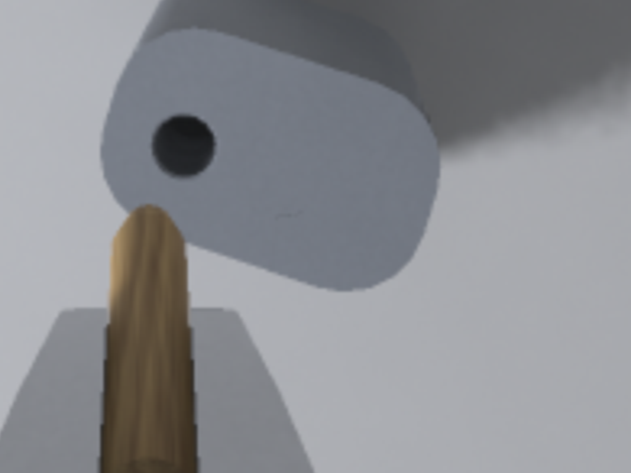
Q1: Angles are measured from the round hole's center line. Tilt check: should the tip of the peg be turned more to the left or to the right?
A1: right

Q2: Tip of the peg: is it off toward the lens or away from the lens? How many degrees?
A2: Toward the lens, 9°

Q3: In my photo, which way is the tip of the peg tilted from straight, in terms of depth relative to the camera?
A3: Toward the camera

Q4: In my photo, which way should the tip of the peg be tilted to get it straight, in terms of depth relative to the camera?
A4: Away from the camera

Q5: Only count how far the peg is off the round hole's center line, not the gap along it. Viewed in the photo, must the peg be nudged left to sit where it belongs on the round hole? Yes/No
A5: No

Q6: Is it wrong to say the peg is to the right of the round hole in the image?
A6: Yes

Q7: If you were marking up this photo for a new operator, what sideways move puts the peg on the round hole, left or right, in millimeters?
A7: Right, 1 mm

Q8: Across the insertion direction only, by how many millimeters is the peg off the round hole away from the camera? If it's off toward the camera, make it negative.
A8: -3 mm

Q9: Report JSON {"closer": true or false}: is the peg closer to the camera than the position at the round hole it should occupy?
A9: {"closer": true}

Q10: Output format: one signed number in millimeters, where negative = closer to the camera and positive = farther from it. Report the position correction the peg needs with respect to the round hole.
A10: 3
